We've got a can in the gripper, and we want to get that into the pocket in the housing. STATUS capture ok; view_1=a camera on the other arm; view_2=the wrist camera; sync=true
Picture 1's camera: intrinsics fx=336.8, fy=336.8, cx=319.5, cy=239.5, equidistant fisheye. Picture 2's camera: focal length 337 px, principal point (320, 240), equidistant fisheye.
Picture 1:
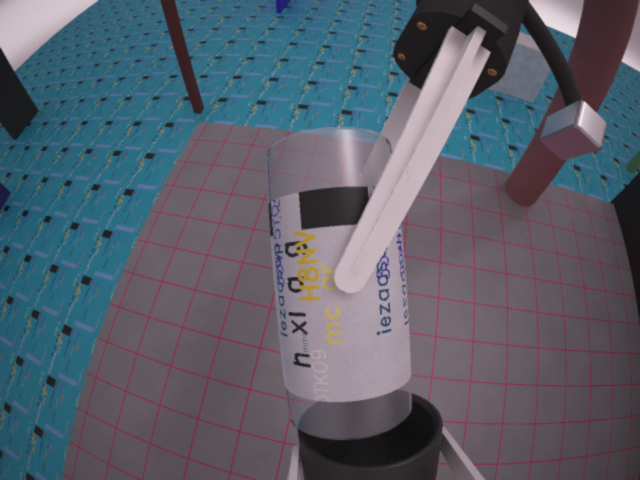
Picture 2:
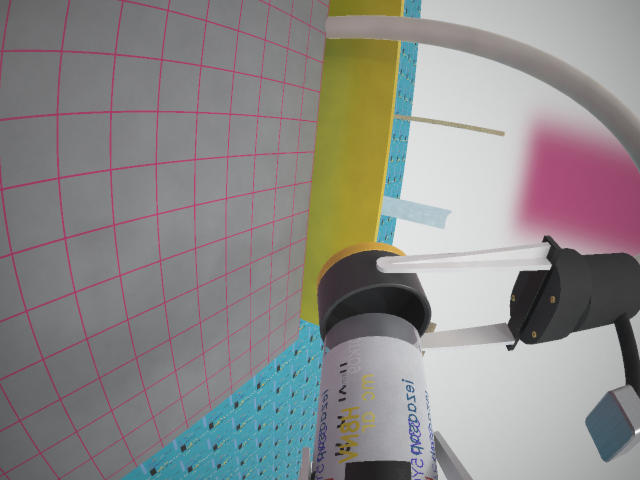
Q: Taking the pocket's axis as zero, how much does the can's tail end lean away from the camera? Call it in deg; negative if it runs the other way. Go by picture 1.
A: 8
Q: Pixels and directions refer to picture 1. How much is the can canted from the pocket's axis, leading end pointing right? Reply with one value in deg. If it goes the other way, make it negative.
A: 1
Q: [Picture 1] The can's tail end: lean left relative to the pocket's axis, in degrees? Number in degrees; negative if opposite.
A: 1
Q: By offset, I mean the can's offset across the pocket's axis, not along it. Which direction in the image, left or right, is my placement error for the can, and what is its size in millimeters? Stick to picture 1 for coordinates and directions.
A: Left, 9.4 mm
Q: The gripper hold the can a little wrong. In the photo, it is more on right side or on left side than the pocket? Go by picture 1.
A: Left side
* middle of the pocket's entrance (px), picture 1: (370, 421)
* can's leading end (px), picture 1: (349, 411)
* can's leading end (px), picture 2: (372, 343)
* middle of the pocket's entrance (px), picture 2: (376, 327)
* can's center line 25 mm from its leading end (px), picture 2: (373, 377)
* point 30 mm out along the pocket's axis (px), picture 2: (386, 367)
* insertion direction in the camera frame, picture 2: [-0.05, -0.55, 0.84]
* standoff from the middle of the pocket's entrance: 5.1 mm
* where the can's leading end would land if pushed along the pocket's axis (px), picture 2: (370, 337)
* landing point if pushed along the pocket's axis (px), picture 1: (350, 420)
